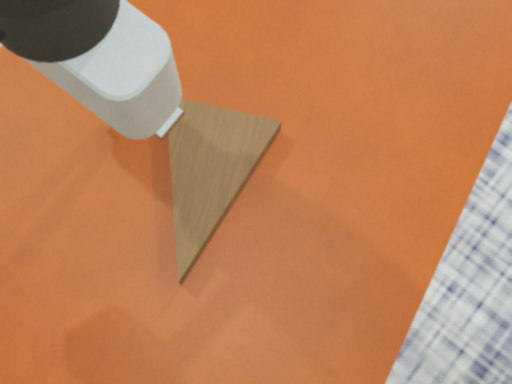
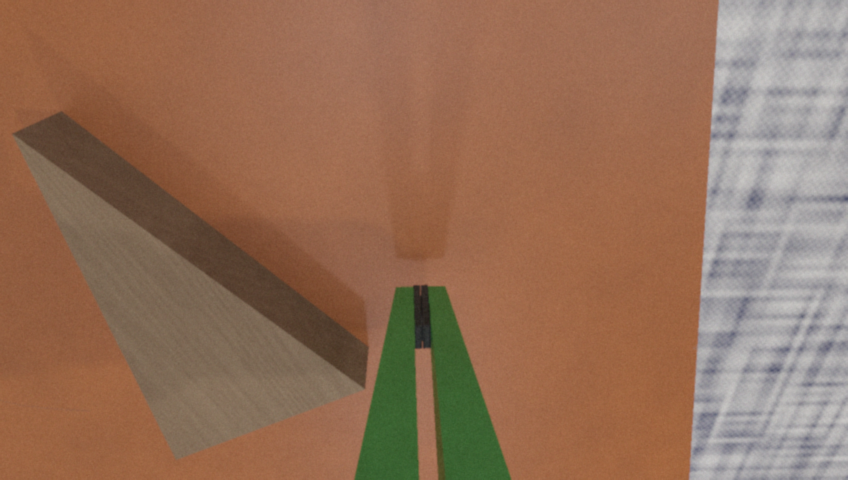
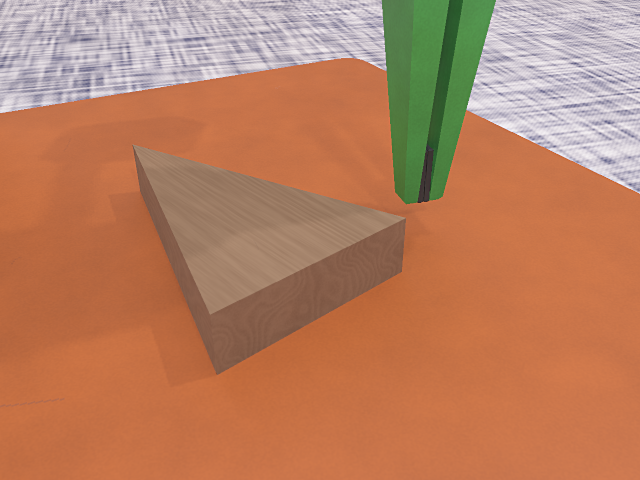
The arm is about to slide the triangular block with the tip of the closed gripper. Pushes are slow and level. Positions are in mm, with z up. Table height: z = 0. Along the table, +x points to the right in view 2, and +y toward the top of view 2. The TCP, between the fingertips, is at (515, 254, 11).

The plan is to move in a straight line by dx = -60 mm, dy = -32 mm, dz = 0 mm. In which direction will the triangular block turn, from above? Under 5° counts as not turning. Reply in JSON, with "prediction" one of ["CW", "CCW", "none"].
{"prediction": "CW"}
